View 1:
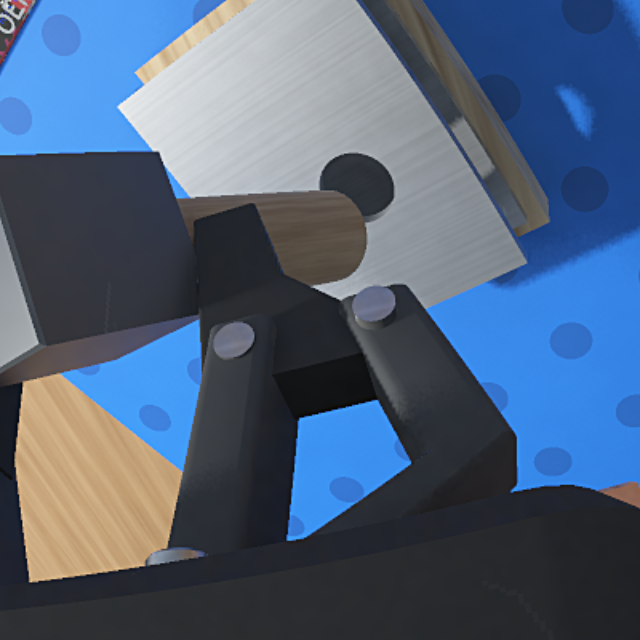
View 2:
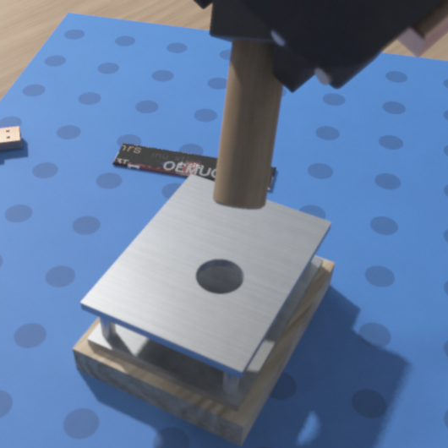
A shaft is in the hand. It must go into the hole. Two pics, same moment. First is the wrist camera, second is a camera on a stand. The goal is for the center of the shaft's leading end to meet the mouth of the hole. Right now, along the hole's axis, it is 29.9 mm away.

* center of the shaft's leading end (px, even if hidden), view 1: (331, 235)
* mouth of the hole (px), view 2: (219, 276)

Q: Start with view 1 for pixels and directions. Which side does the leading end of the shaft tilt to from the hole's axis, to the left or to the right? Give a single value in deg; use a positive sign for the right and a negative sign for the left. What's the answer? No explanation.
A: 29.6
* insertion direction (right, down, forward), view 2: [-0.01, 0.64, 0.77]
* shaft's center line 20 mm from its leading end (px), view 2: (247, 136)
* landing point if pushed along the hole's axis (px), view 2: (233, 273)
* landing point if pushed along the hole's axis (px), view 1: (360, 168)

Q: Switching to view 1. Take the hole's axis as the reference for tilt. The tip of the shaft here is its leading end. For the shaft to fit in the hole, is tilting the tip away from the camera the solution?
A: No

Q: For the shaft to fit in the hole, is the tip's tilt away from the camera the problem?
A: Yes
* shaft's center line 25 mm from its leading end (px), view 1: (238, 247)
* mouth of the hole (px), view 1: (356, 188)
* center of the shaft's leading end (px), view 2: (238, 204)
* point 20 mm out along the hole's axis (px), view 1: (338, 232)

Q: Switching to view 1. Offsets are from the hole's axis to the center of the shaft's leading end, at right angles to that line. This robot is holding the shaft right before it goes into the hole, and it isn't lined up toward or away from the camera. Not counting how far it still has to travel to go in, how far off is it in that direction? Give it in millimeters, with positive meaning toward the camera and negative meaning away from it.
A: +4.7 mm

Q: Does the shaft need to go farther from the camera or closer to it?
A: Farther from the camera, by 4.7 mm.

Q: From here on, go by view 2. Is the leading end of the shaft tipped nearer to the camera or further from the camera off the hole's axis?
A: nearer

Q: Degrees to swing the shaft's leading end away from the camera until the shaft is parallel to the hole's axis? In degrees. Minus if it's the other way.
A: 31.2

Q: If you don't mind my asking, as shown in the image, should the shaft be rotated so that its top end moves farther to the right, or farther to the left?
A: Its top end should move 3.7° farther to the left.

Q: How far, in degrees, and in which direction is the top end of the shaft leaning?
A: 3.7° to the right

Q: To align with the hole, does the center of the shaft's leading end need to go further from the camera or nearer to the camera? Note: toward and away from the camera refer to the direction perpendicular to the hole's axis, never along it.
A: nearer

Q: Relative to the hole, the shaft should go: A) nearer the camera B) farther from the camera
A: A
